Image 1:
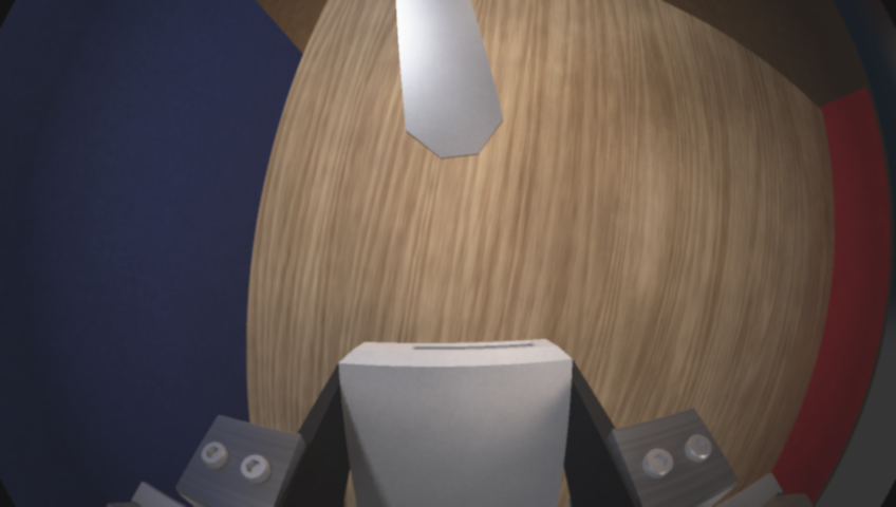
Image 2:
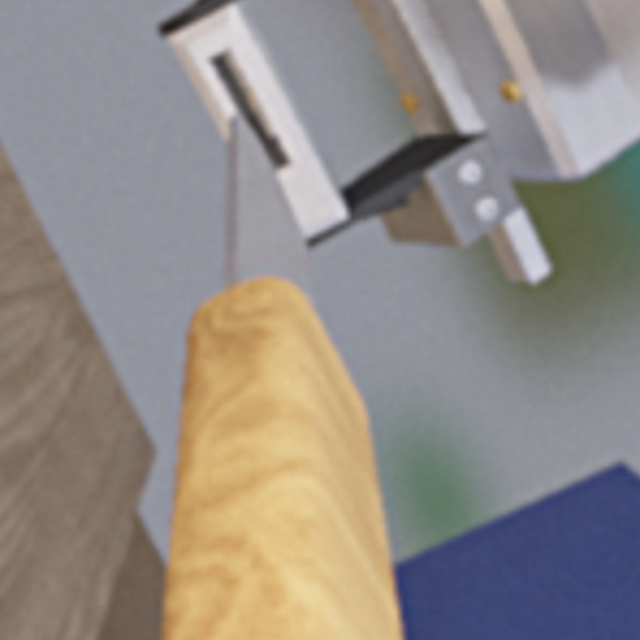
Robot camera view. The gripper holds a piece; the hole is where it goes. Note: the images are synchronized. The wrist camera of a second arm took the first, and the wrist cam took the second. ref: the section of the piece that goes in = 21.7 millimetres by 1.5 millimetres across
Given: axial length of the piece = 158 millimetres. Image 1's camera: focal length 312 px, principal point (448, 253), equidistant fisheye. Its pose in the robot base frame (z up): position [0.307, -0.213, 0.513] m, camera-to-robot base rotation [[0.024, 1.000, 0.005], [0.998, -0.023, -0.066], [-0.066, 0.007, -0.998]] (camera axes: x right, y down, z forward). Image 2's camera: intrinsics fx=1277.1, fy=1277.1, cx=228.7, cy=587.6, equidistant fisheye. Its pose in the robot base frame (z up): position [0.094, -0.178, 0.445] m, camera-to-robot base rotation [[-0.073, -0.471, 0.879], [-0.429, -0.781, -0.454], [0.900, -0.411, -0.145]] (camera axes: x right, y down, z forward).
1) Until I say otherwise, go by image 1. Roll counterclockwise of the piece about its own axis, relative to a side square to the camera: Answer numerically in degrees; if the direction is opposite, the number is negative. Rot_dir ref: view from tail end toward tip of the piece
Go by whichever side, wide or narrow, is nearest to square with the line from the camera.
4

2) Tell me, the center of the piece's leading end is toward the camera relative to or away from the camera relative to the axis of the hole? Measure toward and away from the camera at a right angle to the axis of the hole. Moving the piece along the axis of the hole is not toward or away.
Toward

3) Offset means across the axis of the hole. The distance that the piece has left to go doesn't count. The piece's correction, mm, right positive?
2 mm

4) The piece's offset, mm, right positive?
-2 mm

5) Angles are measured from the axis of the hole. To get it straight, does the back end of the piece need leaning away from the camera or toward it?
Toward the camera

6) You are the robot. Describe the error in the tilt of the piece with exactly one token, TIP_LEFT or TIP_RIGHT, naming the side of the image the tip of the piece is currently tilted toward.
TIP_RIGHT

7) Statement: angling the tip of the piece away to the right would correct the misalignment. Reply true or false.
false
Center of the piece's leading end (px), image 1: (459, 156)
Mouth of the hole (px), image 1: (474, 346)
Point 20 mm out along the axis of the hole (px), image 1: (472, 249)
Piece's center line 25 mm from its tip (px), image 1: (445, 69)
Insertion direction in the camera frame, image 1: [0.02, 1.00, -0.09]
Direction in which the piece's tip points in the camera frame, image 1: [0.12, 0.98, -0.14]
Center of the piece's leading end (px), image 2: (267, 160)
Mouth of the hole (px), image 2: (250, 112)
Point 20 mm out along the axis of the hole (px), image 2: (250, 131)
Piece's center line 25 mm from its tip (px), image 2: (270, 218)
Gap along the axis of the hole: 40 mm
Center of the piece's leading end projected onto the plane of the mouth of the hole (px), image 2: (264, 117)
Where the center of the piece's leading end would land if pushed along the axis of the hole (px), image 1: (464, 348)
